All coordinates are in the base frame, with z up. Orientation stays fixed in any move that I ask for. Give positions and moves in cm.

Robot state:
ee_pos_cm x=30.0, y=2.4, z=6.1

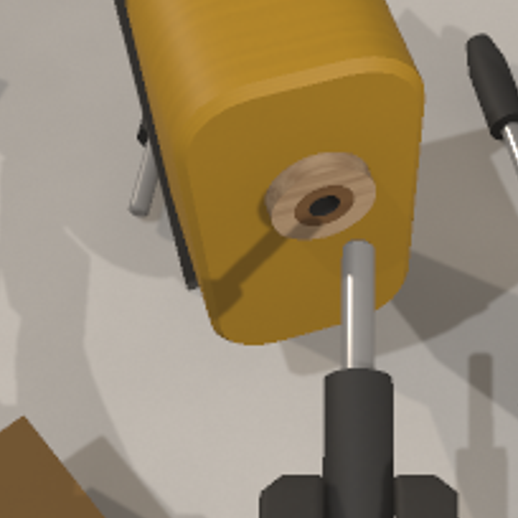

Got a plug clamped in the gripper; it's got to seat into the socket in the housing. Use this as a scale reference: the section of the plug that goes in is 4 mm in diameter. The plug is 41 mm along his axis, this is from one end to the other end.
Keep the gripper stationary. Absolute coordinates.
x=30.0, y=2.4, z=6.1
